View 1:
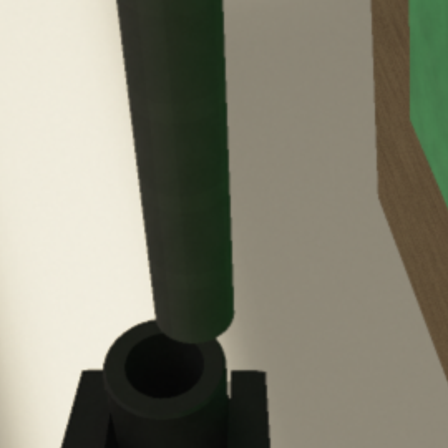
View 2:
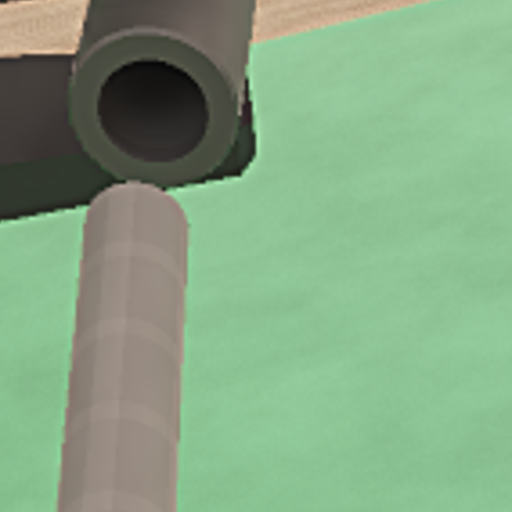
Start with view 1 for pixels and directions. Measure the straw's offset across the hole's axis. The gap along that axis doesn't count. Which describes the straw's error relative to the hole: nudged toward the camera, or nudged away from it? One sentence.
It's nudged toward the camera.
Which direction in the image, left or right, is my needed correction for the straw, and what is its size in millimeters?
Left, 4 mm
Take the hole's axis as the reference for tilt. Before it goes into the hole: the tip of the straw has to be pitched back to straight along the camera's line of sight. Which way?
Away from the lens
